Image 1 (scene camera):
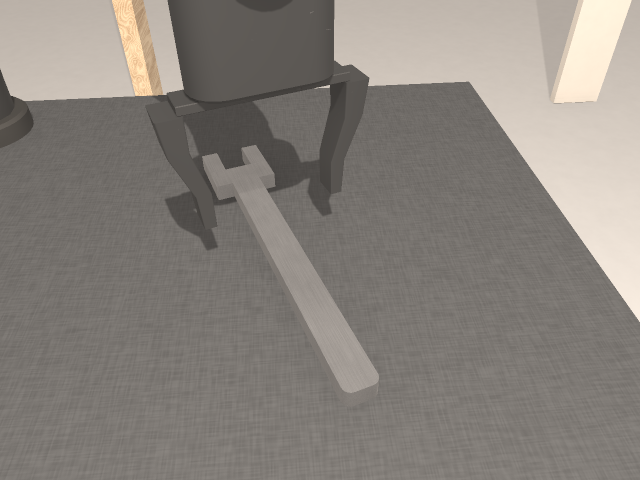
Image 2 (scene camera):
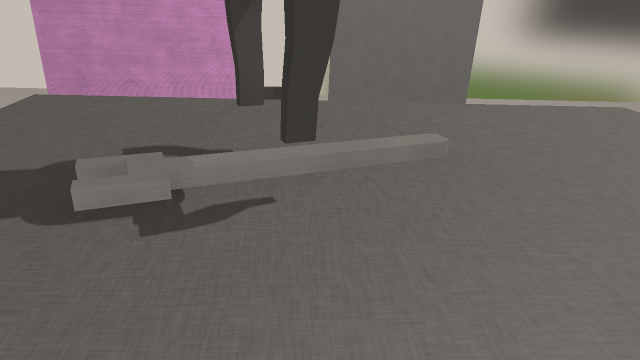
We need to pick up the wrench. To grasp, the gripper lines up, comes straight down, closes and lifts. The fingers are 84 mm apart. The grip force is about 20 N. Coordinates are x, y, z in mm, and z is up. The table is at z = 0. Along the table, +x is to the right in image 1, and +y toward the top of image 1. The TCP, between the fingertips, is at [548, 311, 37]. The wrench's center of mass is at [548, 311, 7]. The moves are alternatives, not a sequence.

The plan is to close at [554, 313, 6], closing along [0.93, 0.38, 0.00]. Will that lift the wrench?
Yes.

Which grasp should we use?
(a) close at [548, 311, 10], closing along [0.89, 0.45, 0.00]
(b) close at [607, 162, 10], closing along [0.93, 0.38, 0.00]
(a)

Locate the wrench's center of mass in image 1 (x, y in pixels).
[274, 236]

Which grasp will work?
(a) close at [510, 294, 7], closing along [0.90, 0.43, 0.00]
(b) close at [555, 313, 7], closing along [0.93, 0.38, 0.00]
(b)

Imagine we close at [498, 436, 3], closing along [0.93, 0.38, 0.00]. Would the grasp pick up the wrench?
No.

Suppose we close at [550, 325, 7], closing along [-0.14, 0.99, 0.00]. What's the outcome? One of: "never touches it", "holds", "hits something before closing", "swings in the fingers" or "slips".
hits something before closing

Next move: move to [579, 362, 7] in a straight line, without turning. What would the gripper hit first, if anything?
The wrench
